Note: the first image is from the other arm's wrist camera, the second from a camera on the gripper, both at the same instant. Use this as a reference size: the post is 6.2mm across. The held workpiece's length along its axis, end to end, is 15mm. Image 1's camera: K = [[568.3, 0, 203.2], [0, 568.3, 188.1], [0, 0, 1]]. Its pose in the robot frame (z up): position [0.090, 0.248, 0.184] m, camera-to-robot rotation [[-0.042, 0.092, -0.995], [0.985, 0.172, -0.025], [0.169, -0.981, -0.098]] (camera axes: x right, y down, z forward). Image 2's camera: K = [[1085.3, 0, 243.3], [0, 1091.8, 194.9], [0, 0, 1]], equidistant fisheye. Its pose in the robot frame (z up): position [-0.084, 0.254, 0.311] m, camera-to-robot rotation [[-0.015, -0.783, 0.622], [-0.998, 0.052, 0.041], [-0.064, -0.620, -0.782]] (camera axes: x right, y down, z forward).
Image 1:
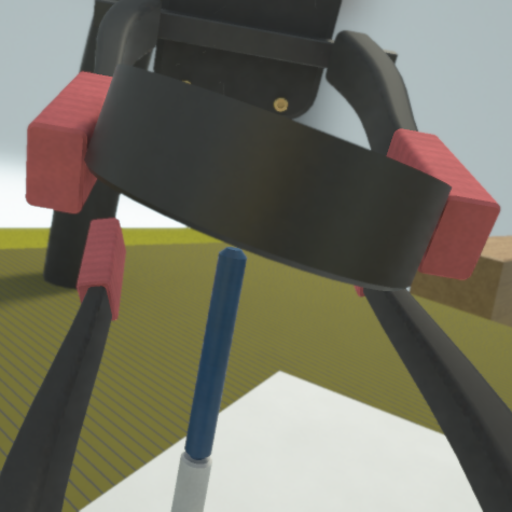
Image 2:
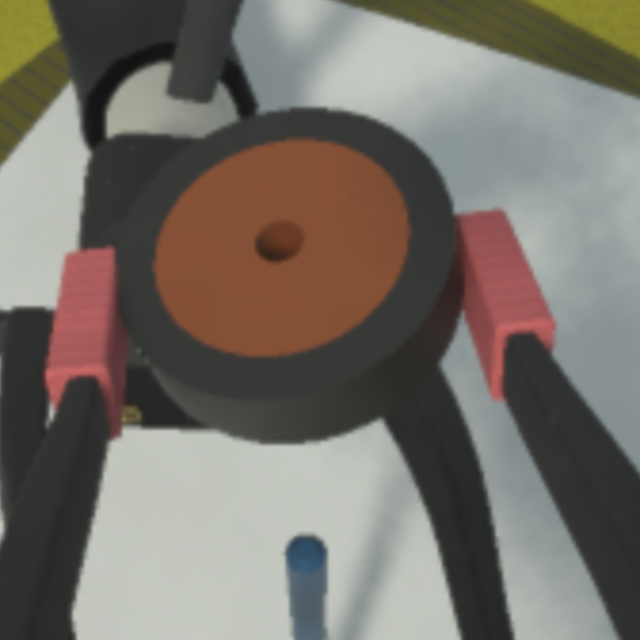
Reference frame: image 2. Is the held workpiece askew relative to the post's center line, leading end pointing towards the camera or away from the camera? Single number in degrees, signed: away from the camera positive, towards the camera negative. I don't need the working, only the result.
0

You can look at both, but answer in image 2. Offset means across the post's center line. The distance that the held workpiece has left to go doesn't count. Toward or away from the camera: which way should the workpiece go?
Toward the camera

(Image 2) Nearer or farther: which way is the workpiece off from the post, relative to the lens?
Farther

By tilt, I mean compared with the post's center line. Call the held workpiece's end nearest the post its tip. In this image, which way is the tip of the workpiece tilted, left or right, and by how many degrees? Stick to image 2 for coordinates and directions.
Right, 11 degrees

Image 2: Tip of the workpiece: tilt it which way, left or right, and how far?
11° to the left

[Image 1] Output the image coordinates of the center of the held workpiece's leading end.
(243, 219)

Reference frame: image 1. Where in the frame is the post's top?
(234, 248)

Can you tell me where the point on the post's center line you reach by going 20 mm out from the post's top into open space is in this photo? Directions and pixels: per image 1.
(250, 156)

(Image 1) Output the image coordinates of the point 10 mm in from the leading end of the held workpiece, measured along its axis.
(267, 156)

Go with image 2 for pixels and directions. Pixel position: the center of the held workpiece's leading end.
(300, 296)

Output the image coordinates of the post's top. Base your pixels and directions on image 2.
(305, 549)

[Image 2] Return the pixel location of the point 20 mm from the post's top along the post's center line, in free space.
(303, 497)

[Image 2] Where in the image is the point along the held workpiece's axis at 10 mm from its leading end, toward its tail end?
(286, 259)

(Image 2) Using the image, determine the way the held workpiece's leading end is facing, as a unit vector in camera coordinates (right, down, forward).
[0.25, 0.60, 0.76]

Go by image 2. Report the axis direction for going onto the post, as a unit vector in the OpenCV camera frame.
[0.06, 0.62, 0.78]

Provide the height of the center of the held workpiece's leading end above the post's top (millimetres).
11.7 mm

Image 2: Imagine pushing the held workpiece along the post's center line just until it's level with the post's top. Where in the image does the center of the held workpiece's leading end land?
(302, 336)

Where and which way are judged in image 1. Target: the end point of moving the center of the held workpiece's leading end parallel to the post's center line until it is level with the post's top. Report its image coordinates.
(230, 294)
